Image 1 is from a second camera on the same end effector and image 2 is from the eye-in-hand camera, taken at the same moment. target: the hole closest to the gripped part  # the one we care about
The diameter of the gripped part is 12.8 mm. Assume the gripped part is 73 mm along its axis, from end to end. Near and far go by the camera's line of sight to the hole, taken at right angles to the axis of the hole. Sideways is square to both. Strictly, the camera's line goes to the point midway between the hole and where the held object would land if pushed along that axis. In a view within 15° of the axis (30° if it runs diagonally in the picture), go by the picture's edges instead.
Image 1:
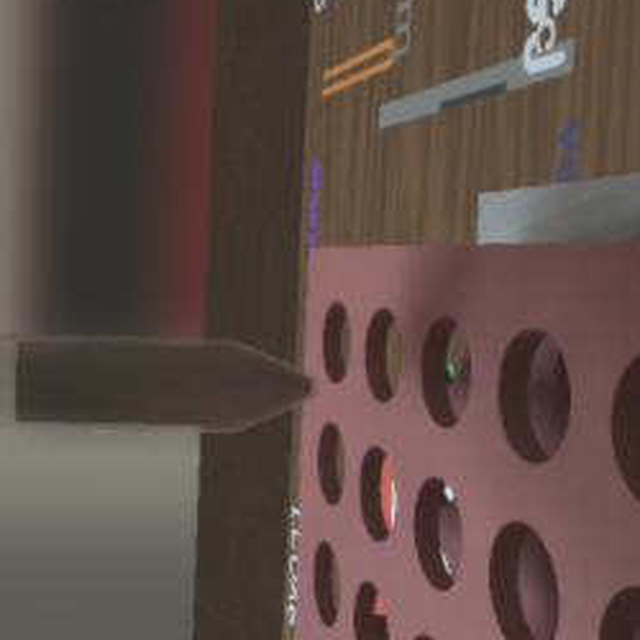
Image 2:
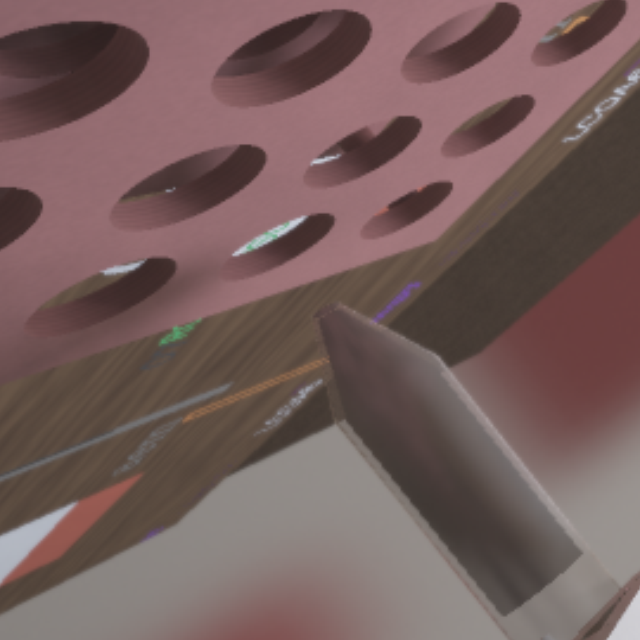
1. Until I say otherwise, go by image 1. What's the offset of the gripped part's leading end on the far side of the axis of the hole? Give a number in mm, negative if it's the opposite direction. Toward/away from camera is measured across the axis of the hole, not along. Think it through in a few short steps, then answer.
Image 1: leading end at (314, 387), hole at (382, 354)
Image 2: leading end at (325, 310), hole at (279, 247)
Let g be the gap along the axis, d the offset away from image 1's camera, and s the offset downward in image 1
s ≈ 4.7 mm
In image 1 it looks 8.9 mm out along the axis: 0.93 g + 0.36 d - 0.01 s = 8.9
In image 2 it looks -0.3 mm across the axis (right is positive): 0.84 d + 0.55 s = -0.3
Solving: g = 10.9 mm, d = -3.4 mm
So: -3.4

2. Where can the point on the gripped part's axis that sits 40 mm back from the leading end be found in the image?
(24, 381)

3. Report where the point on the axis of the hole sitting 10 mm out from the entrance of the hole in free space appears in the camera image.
(313, 353)

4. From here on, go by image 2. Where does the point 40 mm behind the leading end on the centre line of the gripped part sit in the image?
(537, 577)

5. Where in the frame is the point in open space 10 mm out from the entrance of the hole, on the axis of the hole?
(330, 312)

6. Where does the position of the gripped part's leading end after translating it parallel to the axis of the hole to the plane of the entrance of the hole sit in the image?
(266, 235)

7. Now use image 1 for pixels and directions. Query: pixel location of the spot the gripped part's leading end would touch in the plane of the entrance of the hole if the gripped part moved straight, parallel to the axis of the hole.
(391, 388)
